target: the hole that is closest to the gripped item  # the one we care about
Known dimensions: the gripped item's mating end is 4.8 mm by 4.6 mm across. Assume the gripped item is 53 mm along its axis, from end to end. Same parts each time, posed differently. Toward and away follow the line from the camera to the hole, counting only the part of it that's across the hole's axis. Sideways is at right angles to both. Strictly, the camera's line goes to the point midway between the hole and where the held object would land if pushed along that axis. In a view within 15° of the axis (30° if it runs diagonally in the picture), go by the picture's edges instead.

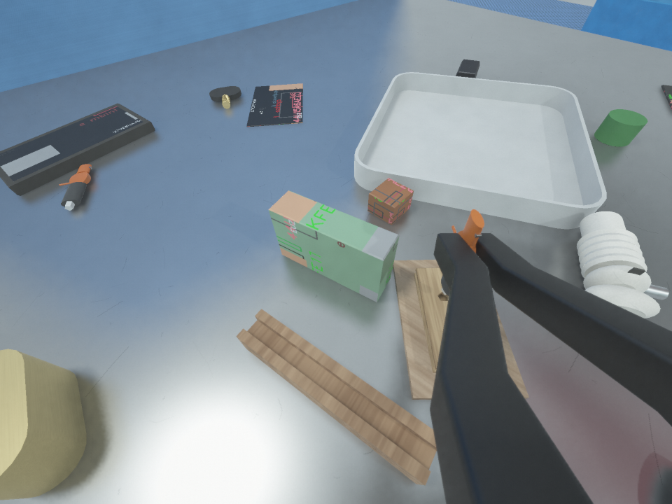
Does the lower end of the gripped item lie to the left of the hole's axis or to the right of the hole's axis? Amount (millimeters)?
0.1 mm left

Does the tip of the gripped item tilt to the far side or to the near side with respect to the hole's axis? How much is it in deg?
3° to the far side

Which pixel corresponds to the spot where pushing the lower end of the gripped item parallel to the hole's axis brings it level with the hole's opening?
[443, 296]

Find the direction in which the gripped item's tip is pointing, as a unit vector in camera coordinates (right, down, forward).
[0.09, 0.60, 0.80]

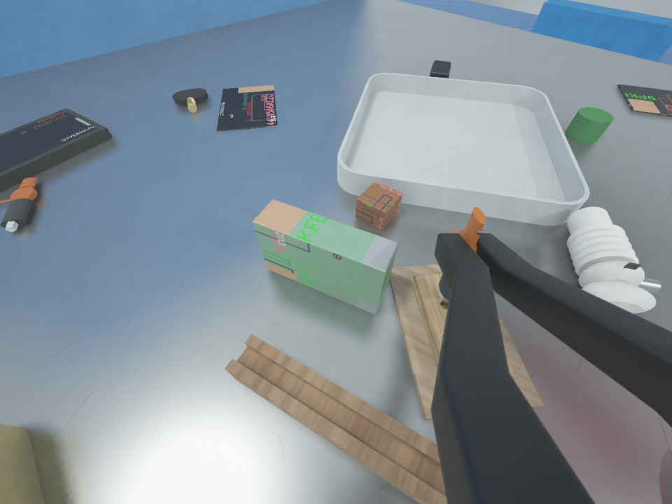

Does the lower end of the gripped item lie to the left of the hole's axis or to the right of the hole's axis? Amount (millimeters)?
3.1 mm left

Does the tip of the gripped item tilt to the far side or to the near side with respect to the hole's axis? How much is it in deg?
1° to the near side

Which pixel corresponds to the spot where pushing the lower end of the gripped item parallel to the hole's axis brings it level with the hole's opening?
[442, 296]

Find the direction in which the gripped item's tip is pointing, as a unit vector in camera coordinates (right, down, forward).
[0.04, 0.65, 0.76]
